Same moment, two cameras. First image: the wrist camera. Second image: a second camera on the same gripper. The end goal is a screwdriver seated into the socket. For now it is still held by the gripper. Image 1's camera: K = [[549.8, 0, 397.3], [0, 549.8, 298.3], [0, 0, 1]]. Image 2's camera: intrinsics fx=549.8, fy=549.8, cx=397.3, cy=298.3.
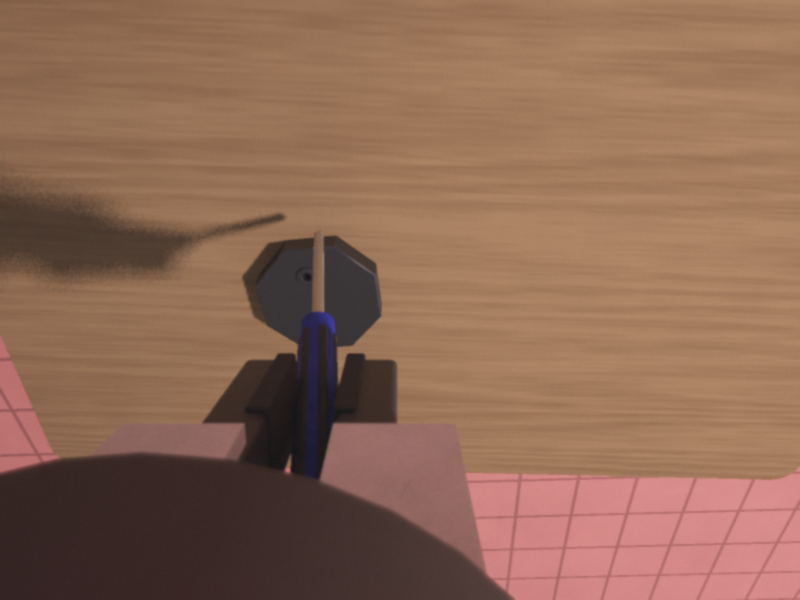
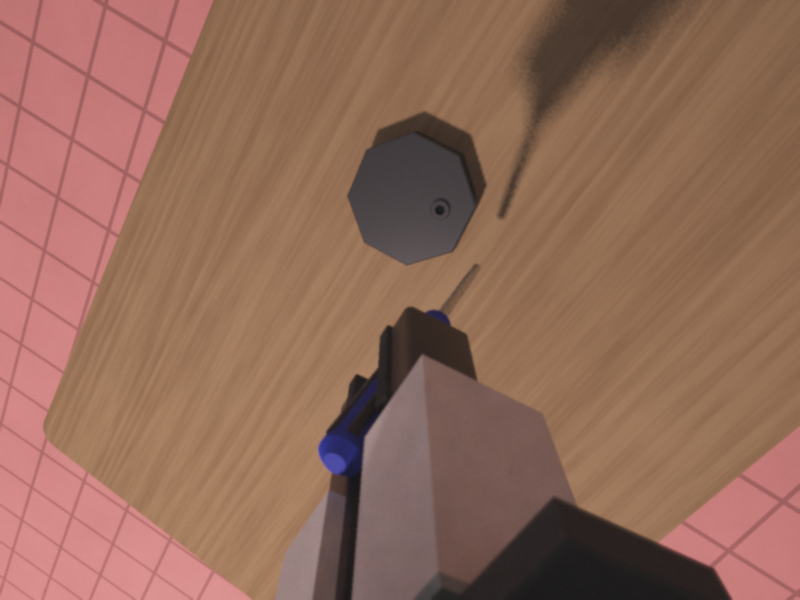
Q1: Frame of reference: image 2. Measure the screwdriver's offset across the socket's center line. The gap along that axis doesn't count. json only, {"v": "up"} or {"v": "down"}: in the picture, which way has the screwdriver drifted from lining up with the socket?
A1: {"v": "down"}
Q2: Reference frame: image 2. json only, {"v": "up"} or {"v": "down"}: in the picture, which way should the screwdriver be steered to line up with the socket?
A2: {"v": "up"}
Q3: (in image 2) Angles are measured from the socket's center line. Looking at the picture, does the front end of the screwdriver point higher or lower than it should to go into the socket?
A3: higher
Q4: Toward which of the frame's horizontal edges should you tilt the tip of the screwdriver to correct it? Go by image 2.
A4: Toward the bottom edge
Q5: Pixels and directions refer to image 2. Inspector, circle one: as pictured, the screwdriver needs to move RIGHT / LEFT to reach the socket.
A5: Left
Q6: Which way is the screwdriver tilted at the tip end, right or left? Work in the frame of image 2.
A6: Right
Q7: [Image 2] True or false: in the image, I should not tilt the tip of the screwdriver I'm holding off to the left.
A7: False
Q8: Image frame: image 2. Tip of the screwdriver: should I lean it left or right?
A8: Left.
